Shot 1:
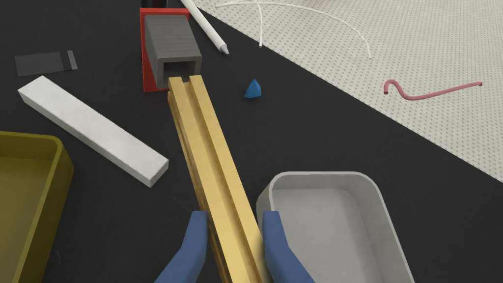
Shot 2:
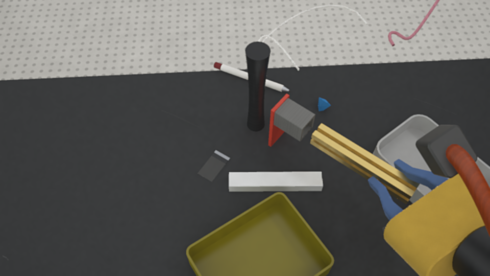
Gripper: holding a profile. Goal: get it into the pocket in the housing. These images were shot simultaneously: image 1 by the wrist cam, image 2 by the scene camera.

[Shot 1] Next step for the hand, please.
It's lined up and straight, so guide it straight in.

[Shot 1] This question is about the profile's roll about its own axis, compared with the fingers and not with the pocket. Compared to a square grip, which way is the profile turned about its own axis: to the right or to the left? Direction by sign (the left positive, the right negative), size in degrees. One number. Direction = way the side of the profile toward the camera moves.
-14
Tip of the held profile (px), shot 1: (183, 87)
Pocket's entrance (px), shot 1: (179, 73)
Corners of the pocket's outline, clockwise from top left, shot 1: (163, 62), (196, 60), (192, 82), (162, 85)
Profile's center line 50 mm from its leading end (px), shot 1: (206, 153)
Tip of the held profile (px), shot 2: (315, 133)
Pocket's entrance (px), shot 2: (307, 128)
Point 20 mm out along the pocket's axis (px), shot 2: (321, 136)
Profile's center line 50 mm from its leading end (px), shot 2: (351, 155)
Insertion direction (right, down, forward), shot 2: [-0.78, -0.52, 0.34]
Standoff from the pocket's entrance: 11.9 mm
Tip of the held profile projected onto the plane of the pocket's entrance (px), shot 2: (307, 128)
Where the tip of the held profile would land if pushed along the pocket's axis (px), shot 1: (179, 73)
